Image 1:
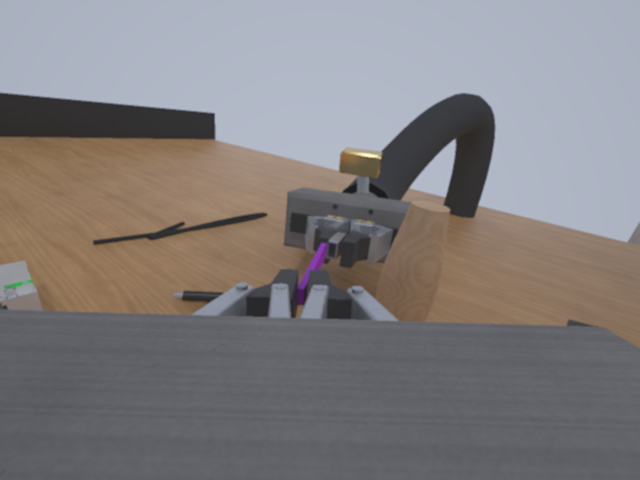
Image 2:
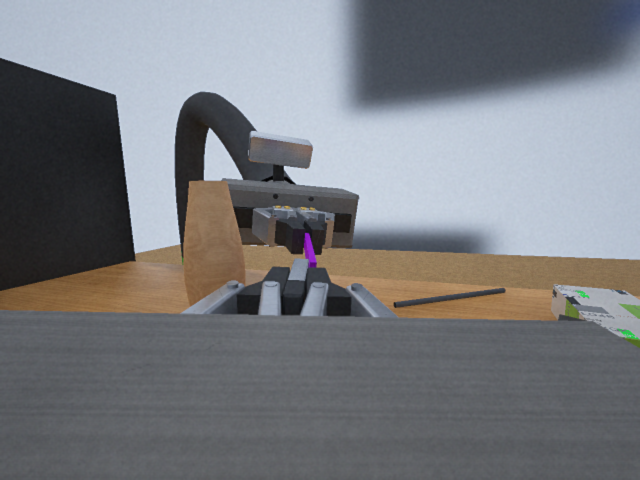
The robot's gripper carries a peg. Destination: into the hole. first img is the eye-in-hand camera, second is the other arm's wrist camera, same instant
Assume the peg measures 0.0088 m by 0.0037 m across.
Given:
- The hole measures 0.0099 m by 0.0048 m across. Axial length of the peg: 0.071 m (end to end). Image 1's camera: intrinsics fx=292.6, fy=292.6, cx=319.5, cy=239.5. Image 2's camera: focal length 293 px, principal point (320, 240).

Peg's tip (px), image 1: (323, 249)
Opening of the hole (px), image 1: (332, 250)
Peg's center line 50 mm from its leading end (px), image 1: (309, 278)
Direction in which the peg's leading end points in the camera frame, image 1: [0.16, -0.28, 0.94]
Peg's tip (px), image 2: (312, 270)
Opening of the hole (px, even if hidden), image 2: (301, 270)
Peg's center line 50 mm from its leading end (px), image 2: (307, 245)
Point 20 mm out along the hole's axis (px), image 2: (304, 257)
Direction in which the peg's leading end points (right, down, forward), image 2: [0.09, 0.24, -0.97]
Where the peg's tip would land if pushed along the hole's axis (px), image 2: (312, 270)
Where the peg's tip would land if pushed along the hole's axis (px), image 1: (323, 249)
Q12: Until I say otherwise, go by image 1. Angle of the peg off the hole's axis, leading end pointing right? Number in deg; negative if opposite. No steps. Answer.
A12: -6
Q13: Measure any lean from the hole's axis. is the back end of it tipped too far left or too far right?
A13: right
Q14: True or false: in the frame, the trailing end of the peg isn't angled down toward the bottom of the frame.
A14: False
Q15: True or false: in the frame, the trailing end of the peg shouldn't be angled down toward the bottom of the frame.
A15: True
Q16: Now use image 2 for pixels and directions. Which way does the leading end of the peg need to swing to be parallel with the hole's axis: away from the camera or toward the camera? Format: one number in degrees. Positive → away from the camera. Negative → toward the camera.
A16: 3
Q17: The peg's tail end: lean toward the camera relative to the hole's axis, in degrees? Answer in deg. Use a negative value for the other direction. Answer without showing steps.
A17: -3
